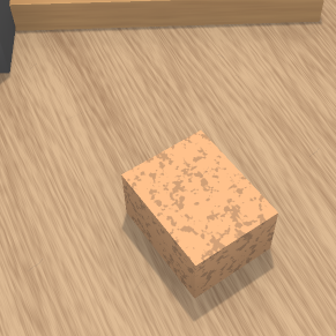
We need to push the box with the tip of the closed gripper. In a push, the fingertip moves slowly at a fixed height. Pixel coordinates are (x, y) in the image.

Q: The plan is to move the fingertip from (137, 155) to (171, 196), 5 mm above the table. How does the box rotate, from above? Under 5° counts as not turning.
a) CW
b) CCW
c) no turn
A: c

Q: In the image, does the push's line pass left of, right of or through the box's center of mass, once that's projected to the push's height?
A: Through it

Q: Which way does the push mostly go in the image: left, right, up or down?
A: down
